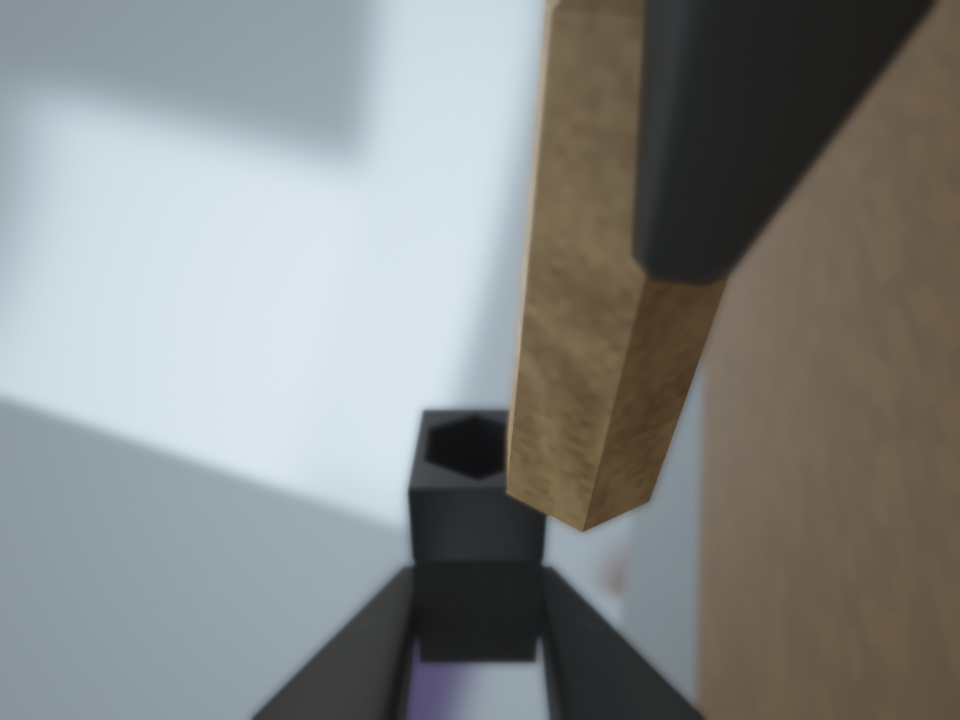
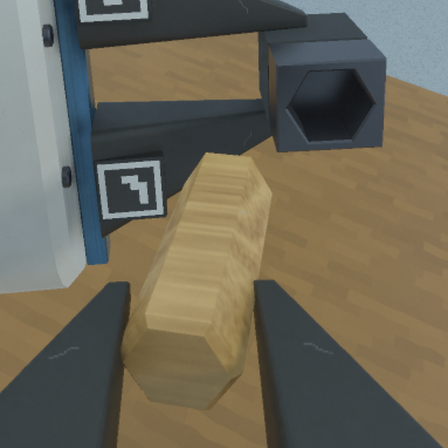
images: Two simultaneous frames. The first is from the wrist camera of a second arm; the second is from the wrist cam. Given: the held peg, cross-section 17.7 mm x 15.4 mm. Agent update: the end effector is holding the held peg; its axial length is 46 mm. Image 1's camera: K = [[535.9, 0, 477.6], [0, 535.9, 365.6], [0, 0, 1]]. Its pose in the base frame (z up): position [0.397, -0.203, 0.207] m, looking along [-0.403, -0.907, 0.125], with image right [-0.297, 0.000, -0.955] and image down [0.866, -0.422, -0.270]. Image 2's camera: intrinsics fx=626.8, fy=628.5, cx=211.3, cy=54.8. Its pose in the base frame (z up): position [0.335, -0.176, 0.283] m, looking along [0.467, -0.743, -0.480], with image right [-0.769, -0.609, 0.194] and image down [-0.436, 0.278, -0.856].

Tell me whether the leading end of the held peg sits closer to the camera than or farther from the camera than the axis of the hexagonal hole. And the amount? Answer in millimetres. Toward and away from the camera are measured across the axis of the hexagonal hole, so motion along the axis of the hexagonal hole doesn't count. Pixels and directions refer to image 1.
22 mm closer
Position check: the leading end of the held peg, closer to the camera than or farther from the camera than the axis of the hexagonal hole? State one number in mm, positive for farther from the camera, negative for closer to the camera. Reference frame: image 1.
-22
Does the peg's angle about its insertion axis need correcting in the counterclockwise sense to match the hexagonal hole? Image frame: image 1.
Yes.
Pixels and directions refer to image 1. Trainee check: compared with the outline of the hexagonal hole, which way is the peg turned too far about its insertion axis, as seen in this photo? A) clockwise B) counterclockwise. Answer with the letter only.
A
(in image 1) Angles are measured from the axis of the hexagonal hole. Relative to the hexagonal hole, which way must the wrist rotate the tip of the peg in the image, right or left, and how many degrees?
Right, 3 degrees
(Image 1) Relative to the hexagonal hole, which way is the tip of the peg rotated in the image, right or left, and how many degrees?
Left, 3 degrees
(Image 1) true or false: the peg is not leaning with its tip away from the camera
false
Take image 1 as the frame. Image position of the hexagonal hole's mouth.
(478, 443)
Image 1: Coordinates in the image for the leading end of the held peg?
(573, 473)
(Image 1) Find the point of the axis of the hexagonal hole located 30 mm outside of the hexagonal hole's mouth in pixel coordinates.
(478, 261)
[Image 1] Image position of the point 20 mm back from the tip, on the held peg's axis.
(602, 329)
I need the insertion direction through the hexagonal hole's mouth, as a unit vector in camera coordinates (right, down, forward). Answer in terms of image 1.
[0.00, 0.90, 0.43]
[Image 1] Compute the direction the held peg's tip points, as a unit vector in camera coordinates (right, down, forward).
[-0.03, 0.79, 0.61]
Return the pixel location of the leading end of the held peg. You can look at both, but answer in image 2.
(228, 185)
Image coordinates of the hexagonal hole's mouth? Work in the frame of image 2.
(331, 107)
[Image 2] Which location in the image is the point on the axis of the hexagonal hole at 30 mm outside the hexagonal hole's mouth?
(369, 178)
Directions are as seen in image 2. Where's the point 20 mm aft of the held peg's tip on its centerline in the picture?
(210, 248)
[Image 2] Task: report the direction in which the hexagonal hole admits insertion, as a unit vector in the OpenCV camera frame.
[-0.03, -0.32, 0.95]
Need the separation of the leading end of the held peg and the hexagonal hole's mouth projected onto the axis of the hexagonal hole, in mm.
11
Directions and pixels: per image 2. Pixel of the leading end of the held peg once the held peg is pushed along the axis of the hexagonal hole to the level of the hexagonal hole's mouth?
(225, 159)
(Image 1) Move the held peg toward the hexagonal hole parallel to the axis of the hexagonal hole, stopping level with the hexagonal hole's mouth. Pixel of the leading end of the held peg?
(566, 546)
